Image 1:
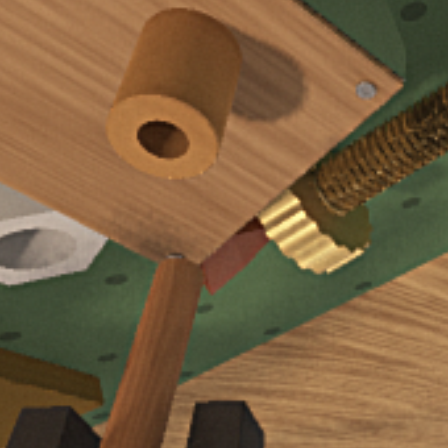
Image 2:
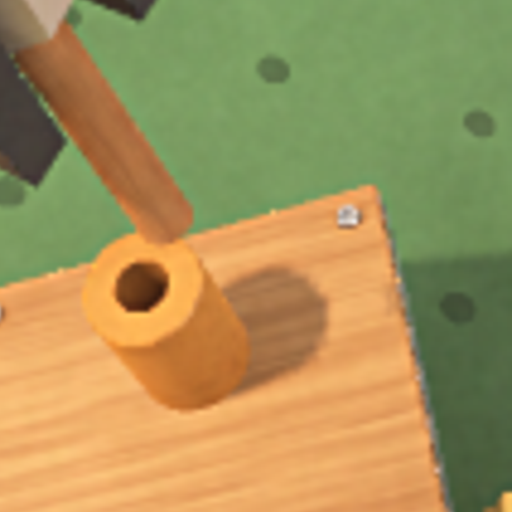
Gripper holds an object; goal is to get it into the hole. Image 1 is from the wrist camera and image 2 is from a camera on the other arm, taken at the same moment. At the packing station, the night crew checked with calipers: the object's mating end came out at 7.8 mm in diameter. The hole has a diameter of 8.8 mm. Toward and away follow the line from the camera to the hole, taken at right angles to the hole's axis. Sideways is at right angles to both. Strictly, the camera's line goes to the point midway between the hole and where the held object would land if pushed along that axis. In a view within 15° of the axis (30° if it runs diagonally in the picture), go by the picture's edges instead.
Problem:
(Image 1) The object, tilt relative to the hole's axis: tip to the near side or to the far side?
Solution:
far side
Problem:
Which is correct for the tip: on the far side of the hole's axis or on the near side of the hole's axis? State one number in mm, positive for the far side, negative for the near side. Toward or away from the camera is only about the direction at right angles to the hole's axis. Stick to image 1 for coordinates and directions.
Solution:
+7.7
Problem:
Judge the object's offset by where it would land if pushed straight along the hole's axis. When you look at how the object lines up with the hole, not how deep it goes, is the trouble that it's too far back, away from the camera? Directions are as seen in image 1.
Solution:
Yes
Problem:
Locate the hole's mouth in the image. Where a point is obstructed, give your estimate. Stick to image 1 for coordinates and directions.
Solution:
(163, 140)
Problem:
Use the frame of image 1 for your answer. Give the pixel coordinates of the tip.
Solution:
(180, 274)
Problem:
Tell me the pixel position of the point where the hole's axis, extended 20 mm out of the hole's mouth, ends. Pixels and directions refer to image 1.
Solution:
(138, 219)
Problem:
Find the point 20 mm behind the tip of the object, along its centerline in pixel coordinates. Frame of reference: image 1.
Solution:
(156, 359)
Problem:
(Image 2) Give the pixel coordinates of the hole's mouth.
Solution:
(141, 286)
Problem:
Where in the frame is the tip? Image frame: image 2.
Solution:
(166, 221)
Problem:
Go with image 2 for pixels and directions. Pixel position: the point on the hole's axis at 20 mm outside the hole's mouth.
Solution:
(96, 225)
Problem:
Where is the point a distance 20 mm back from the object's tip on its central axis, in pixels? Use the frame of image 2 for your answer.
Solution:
(107, 137)
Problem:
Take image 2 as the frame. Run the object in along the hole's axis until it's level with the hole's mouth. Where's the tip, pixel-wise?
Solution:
(213, 292)
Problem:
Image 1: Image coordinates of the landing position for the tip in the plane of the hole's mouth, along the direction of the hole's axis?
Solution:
(204, 184)
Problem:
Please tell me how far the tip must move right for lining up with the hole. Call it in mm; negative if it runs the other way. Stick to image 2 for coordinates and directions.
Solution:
-8.3
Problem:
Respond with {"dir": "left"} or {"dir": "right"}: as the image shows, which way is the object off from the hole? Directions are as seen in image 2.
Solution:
{"dir": "right"}
